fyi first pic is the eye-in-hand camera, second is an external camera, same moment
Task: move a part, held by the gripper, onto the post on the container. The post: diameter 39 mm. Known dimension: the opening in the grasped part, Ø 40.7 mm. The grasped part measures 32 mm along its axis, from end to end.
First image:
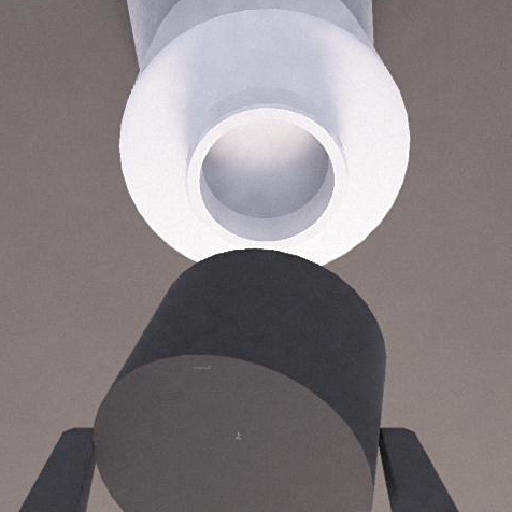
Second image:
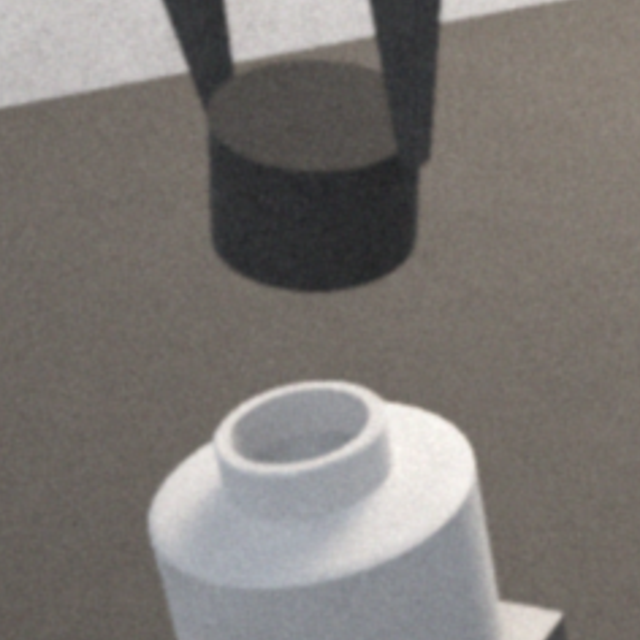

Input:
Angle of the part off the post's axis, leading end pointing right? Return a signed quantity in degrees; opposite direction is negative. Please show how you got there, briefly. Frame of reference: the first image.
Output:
Leading end at (268, 349)
30 mm back along its center line: (230, 464)
If it were straight, that would be at (274, 469)
The difference has a component of 44.6 px left
At about 6.31 px/mm, that's 44.6 / 6.31 = 7.1 mm
Its tail end leans asin(7.1 / 30) = 14° that way, so its leading end points right
Final answer: 14

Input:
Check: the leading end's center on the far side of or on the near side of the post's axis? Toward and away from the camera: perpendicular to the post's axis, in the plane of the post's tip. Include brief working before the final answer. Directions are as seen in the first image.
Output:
The first image: leading end at (268, 349), post at (266, 182)
The second image: leading end at (314, 233), post at (299, 425)
Let g be the gap along the axis, d the offset away from the first image's camera, and s the offset to the right in the first image
s ≈ -2.1 mm
In the first image it looks 32.3 mm out along the axis: 0.43 g + 0.9 d + 0.01 s = 32.3
In the second image it looks 41.2 mm out along the axis: 0.86 g + 0.38 d + 0.34 s = 41.2
Solving: g = 41.7 mm, d = 16.0 mm
Final answer: far side

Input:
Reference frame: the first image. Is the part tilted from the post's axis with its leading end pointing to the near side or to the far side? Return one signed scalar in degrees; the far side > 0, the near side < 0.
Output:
1
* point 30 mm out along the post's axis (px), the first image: (272, 247)
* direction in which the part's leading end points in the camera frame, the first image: [0.24, -0.41, 0.88]
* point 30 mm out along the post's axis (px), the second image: (274, 311)
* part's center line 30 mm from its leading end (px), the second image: (315, 120)
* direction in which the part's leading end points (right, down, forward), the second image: [-0.14, 0.82, 0.56]
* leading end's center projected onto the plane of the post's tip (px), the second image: (347, 390)
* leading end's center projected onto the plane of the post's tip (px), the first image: (262, 242)
